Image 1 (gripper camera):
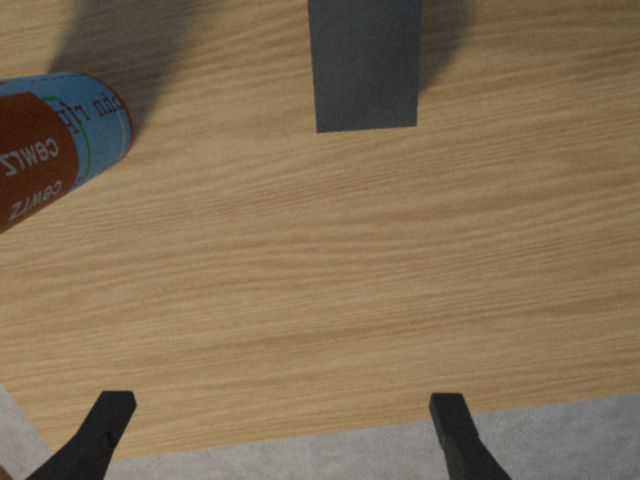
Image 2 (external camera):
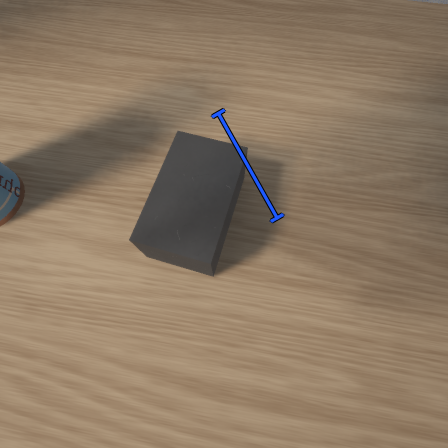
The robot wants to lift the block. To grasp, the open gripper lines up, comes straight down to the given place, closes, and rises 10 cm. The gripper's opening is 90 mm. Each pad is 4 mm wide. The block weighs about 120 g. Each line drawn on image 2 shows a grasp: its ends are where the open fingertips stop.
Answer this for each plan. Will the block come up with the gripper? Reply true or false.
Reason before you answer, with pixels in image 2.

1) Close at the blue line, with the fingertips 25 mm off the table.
Open fingertips: (218, 113) and (277, 217)
Way in: clear.
The fingers overlap it by 12 mm from their tips.
They meet a corner or a slope.
That's too steep for friction to hold.
Answer: false
